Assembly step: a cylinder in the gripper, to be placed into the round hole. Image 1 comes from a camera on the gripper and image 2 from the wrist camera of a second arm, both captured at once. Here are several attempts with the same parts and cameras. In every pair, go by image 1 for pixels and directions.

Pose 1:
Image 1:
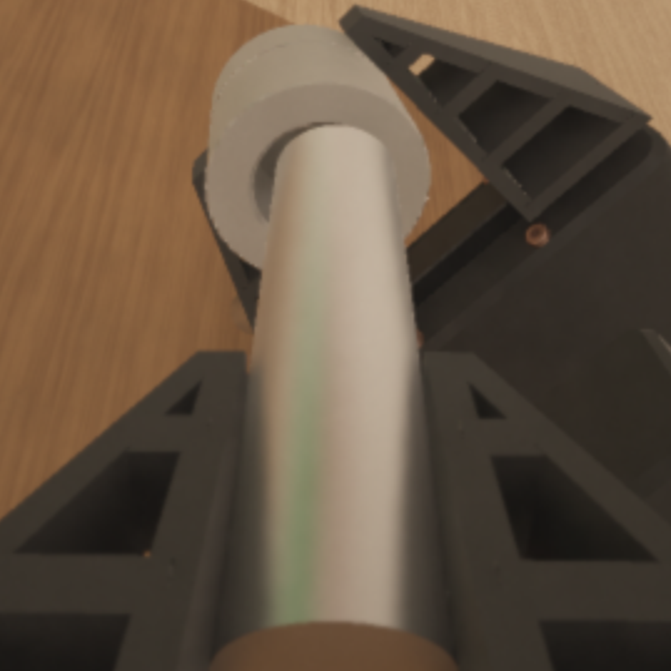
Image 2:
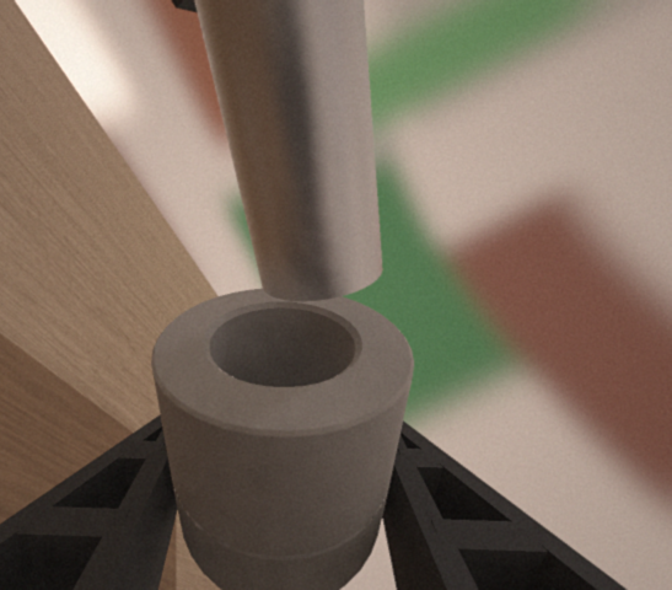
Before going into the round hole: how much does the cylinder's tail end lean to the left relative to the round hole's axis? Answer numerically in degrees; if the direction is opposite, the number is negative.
10
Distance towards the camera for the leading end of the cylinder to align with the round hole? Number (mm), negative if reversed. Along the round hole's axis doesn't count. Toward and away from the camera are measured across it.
-6
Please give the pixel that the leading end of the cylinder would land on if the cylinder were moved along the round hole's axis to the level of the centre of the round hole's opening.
[328, 151]

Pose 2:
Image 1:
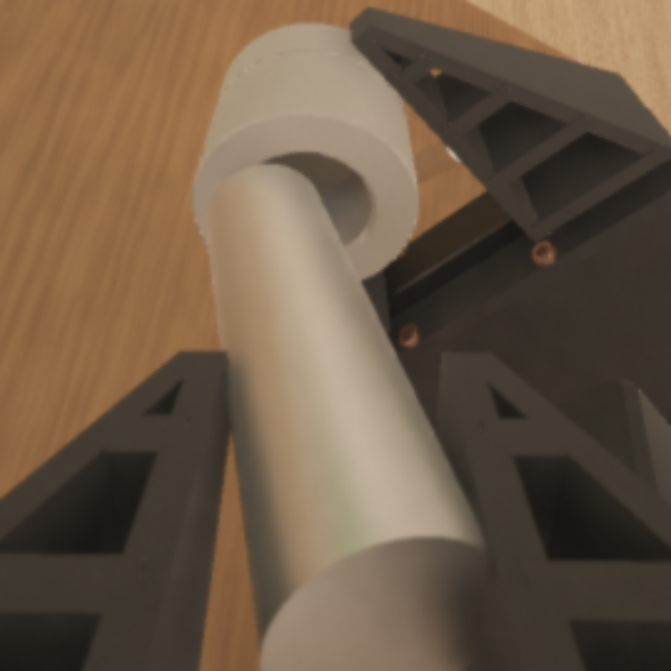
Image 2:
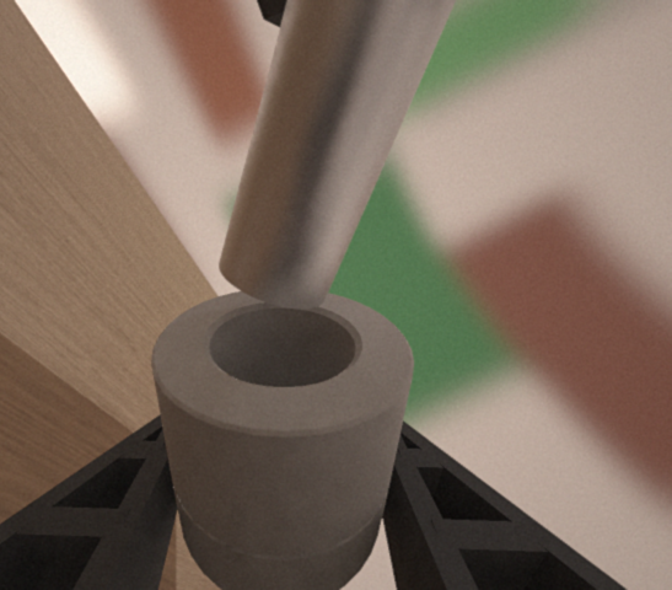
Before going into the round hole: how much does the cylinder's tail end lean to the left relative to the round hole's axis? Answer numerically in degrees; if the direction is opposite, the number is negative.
-13
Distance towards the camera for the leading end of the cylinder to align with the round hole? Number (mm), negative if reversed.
-3
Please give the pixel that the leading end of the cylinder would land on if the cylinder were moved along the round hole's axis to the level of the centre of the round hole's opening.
[268, 191]
